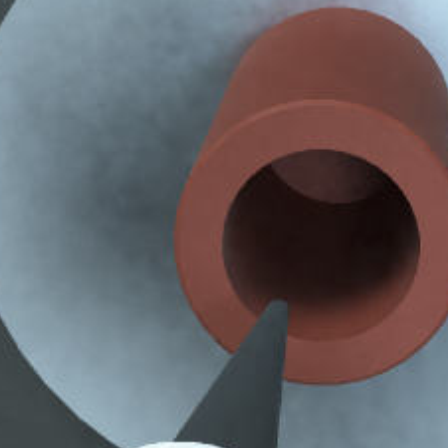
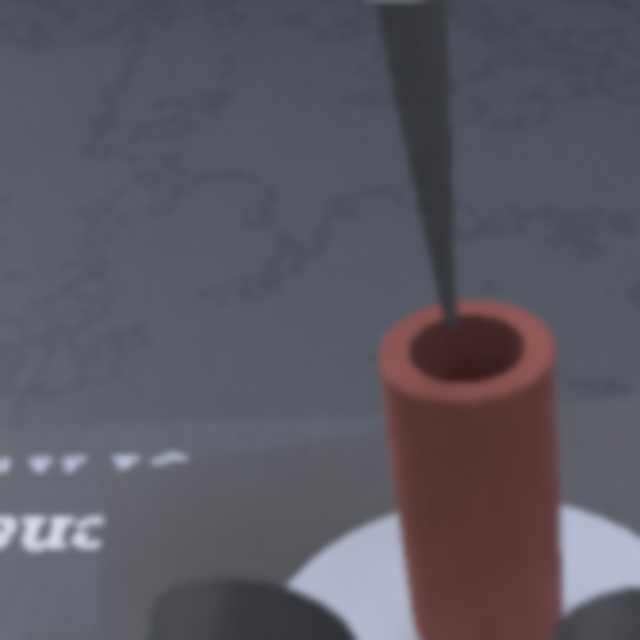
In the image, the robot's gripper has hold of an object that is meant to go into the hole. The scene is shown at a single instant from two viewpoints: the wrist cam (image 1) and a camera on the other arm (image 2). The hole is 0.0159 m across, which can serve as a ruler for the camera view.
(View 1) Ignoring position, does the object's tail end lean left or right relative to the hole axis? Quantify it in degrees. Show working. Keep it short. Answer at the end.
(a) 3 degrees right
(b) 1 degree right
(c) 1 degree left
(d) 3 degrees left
Leading end at (278, 310)
20 mm back along its center line: (247, 395)
If it were straight, that would be at (261, 394)
The difference has a component of 14.6 px left
At about 14.75 px/mm, that's 14.6 / 14.75 = 1.0 mm
Its tail end leans asin(1.0 / 20) = 3° that way, so its leading end points right
=> d
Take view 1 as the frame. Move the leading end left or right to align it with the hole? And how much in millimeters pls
Right, 2.5 mm
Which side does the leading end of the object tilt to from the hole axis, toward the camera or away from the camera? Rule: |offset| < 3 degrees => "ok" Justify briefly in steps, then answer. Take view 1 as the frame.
If it were straight, the object would be seen about 17° from end-on
It's seen about 18° from end-on
Its tail end leans 18 - 17 = 1° away from the camera, so its leading end points toward the camera
=> ok
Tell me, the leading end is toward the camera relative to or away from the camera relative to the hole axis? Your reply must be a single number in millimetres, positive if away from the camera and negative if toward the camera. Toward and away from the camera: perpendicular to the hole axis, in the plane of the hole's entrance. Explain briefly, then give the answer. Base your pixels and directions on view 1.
View 1: leading end at (278, 310), hole at (321, 246)
View 2: leading end at (451, 323), hole at (466, 348)
Let g be the gap along the axis, d the offset away from view 1's camera, and s the offset to the right in view 1
s ≈ -2.5 mm
In view 1 it looks 5.3 mm out along the axis: 0.26 g + 0.97 d + 0.03 s = 5.3
In view 2 it looks 3.2 mm out along the axis: 0.81 g - 0.57 d + 0.11 s = 3.2
Solving: g = 6.9 mm, d = 3.7 mm
=> 3.7
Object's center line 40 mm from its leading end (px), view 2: (415, 38)
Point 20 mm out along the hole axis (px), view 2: (457, 217)
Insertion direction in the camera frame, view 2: [-0.02, 0.82, 0.57]
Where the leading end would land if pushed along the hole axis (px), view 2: (454, 367)
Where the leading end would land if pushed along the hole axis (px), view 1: (282, 285)
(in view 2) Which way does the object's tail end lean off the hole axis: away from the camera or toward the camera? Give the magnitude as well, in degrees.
Toward, 1 degree
